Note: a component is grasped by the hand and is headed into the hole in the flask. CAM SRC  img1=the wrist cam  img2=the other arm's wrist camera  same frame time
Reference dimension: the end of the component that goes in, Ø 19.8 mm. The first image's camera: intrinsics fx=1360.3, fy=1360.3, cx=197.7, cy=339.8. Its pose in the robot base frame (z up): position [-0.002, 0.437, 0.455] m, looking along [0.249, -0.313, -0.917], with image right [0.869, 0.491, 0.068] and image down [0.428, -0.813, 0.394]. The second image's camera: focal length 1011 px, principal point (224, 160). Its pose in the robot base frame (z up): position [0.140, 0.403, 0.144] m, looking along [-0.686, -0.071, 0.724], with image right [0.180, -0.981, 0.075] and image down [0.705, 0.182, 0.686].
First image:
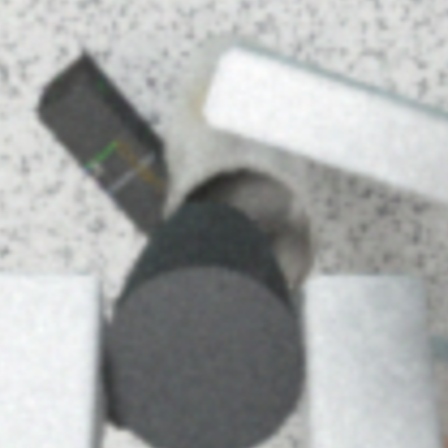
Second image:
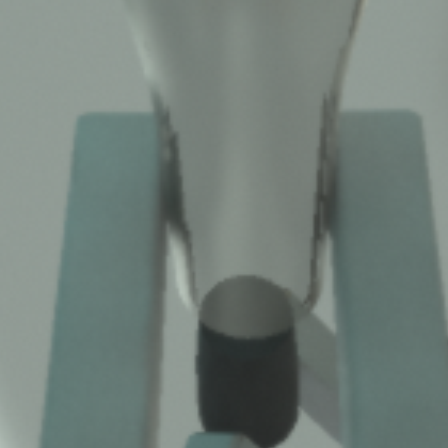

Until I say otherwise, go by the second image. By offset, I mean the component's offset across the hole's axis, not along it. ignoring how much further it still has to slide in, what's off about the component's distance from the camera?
it's too far

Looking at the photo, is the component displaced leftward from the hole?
Yes

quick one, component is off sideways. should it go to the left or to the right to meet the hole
to the right

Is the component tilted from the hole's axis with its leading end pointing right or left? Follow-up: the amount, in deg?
0 degrees
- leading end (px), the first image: (208, 265)
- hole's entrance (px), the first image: (240, 237)
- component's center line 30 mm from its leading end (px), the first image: (204, 341)
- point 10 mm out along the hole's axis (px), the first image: (241, 256)
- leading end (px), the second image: (245, 316)
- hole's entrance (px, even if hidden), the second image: (250, 271)
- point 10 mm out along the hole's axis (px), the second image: (251, 303)
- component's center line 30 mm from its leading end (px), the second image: (248, 388)
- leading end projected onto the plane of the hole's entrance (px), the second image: (243, 244)
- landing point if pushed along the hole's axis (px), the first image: (210, 221)
